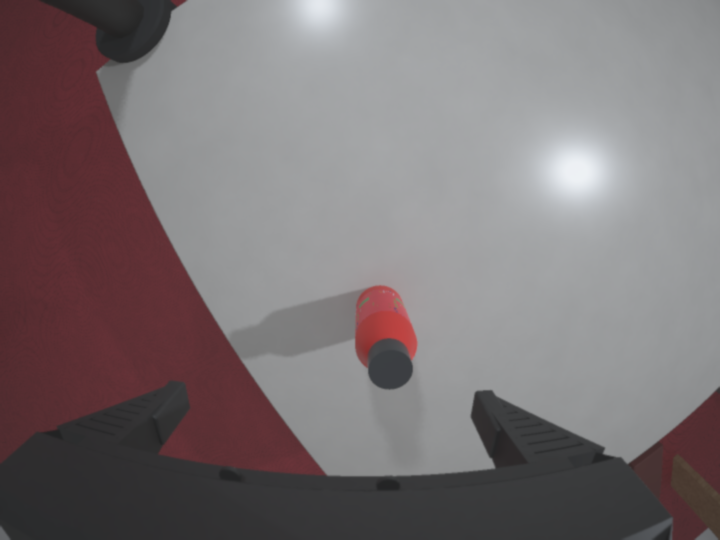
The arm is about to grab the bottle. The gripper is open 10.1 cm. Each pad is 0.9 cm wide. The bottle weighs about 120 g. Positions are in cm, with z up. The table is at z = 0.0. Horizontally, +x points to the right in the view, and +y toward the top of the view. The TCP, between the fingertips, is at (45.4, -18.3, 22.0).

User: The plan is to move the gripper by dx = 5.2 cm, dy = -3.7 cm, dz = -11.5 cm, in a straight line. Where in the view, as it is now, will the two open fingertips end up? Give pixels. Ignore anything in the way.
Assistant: (343, 357) and (490, 355)

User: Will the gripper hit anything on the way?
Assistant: No

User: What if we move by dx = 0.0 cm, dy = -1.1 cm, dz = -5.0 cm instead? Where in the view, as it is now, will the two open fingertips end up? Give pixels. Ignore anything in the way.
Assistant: (233, 362) and (440, 367)

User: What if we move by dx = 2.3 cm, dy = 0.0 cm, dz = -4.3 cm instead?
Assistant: (273, 350) and (493, 351)

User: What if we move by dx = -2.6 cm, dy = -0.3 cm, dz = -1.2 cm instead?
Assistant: (148, 380) and (395, 397)

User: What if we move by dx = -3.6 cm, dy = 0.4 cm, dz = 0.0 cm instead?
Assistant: (109, 375) and (368, 398)

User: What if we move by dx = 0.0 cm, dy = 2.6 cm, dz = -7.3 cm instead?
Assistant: (240, 278) and (436, 281)

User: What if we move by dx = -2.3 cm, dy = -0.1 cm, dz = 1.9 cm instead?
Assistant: (113, 416) and (414, 444)

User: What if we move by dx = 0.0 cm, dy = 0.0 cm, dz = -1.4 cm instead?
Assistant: (202, 378) and (462, 385)
